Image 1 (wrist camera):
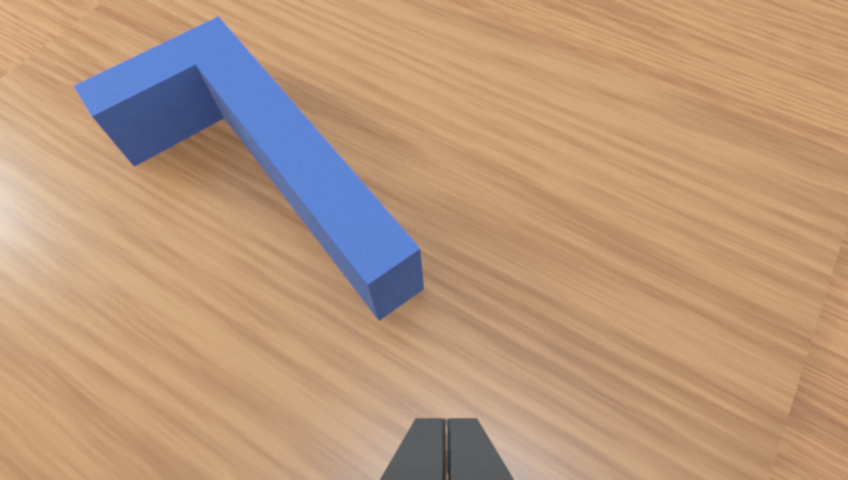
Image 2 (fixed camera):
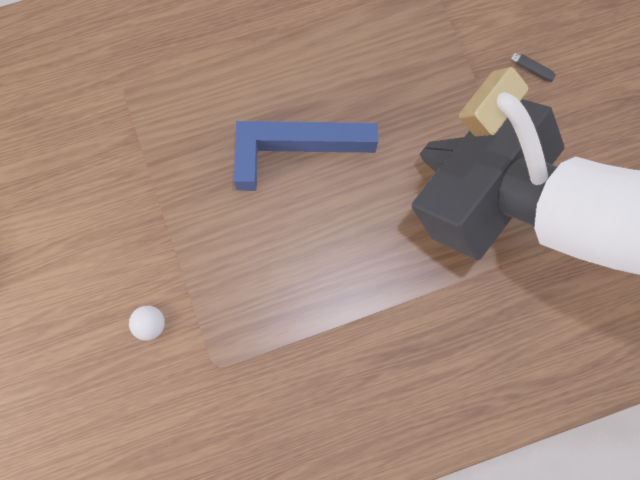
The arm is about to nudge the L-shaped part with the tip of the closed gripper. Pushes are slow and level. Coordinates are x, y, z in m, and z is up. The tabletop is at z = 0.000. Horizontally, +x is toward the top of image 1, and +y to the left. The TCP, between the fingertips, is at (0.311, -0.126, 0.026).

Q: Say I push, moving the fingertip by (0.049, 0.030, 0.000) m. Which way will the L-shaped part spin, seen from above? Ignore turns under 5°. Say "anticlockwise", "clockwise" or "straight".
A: straight

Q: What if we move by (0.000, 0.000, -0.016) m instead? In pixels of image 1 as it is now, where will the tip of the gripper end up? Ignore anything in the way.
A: (446, 442)

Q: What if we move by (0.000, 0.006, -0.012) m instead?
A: (426, 440)

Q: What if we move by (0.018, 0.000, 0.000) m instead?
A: (445, 364)

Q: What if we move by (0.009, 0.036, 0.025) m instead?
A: (294, 373)
